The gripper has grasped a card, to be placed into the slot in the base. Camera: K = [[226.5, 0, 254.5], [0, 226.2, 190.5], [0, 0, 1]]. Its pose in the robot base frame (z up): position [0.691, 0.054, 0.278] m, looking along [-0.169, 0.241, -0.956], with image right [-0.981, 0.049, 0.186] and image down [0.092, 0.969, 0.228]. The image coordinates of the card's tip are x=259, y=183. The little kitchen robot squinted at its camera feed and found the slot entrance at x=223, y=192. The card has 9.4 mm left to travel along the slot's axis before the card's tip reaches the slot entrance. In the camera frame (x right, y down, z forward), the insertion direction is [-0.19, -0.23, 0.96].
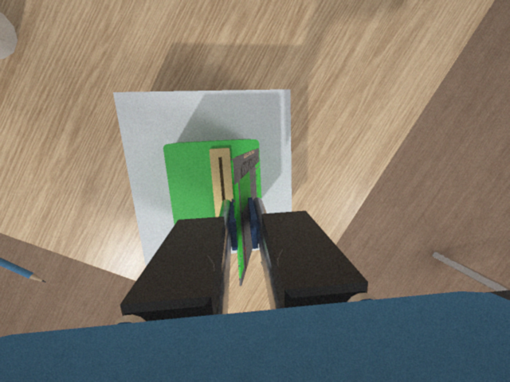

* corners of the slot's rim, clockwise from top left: x=218, y=157, x=221, y=156, x=227, y=225, x=224, y=225
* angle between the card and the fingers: 12°
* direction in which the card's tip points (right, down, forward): [0.13, -0.23, 0.96]
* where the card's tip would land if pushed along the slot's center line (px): x=257, y=181
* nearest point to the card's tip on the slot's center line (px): x=223, y=195

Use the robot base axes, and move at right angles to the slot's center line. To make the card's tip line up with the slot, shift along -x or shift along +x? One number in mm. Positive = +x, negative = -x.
+27.9

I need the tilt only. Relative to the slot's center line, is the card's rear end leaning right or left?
left

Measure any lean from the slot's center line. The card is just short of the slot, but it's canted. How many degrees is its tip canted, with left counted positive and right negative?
-18°

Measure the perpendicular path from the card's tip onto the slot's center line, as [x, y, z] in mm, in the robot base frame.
[27.9, 6.5, 0.0]

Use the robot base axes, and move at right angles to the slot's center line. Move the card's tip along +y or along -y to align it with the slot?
+y

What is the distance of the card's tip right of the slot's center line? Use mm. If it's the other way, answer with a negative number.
+27.6

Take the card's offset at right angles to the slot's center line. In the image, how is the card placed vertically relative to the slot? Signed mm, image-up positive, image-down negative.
+7.9 mm

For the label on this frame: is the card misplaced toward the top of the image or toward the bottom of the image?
Top

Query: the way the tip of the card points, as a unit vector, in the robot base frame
[-0.31, 0.01, -0.95]
